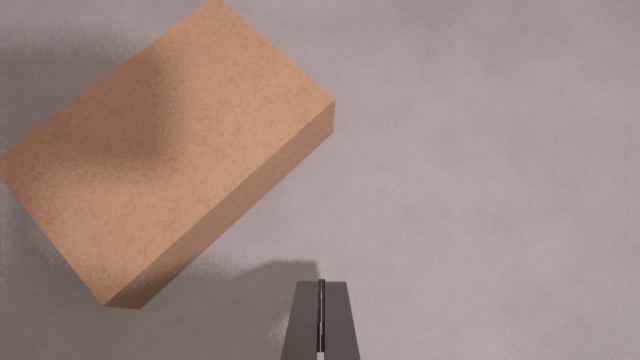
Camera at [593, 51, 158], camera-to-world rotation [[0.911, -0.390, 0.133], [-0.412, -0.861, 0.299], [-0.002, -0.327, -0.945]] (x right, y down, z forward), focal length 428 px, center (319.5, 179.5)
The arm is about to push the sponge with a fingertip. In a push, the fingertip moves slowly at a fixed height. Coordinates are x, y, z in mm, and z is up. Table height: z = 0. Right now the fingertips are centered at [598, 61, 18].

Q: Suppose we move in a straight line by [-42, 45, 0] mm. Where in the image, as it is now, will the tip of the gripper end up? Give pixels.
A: [151, 221]

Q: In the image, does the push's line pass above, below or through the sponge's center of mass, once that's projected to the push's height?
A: Below it

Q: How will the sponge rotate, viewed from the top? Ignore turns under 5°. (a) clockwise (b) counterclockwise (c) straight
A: a
